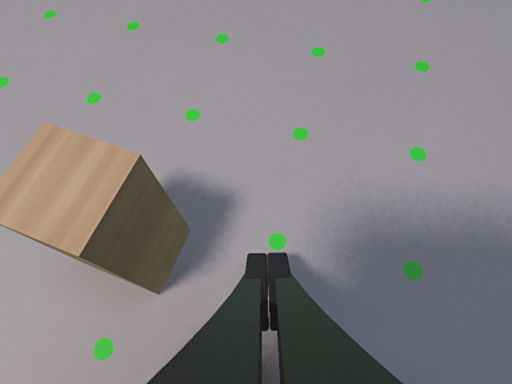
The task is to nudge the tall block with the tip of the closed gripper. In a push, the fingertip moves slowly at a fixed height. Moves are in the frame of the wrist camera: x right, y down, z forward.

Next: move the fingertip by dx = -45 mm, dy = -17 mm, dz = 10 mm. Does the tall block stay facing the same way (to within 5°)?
No.

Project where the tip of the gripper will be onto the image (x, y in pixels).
(156, 218)

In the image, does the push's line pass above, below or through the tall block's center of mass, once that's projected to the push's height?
Above it
